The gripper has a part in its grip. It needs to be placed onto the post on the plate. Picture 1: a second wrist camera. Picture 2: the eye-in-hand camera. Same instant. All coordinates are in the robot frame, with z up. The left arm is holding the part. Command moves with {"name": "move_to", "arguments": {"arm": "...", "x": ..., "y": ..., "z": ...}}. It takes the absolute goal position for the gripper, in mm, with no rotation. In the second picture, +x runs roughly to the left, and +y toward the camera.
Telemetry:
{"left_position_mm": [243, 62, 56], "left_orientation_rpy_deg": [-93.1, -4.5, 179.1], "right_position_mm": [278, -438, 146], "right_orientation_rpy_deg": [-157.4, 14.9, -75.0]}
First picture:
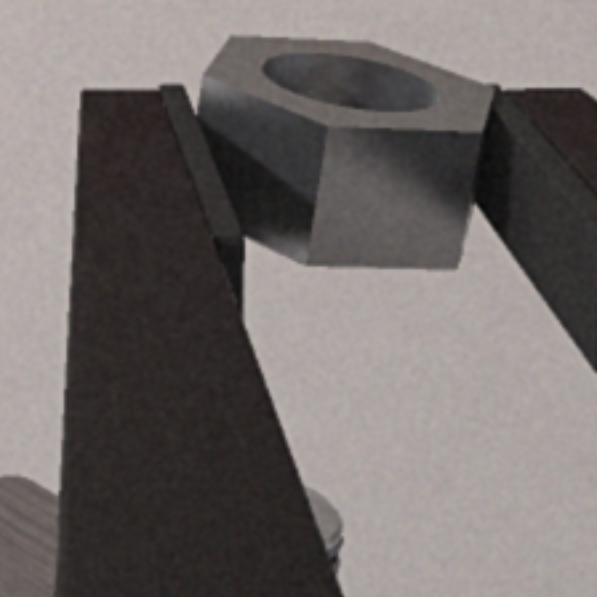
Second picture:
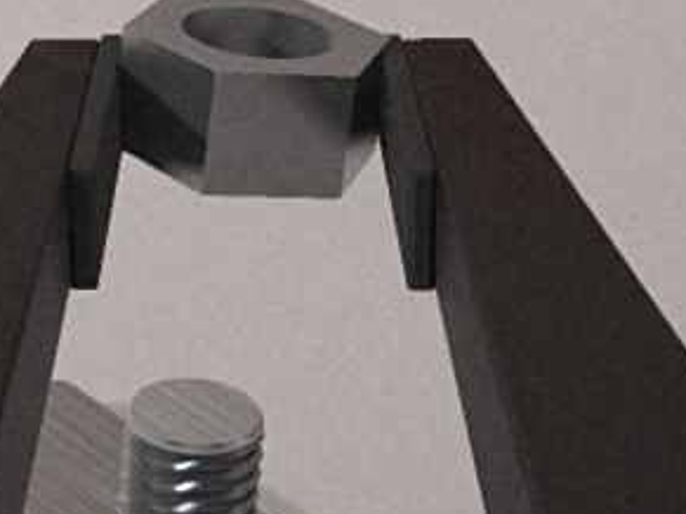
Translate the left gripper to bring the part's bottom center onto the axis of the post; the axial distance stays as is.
{"name": "move_to", "arguments": {"arm": "left", "x": 245, "y": 64, "z": 56}}

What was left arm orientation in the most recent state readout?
[-93.1, -4.5, 179.1]
